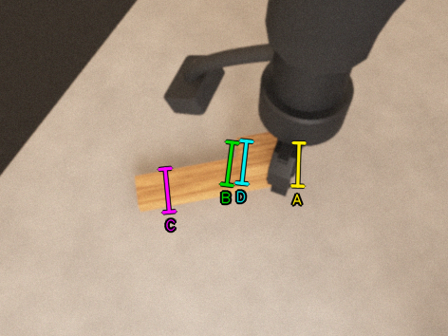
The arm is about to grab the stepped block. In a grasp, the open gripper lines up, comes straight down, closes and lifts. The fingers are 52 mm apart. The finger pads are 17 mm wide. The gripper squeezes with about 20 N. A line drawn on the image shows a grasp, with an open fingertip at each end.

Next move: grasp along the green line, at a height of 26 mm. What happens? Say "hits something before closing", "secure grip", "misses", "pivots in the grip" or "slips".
slips
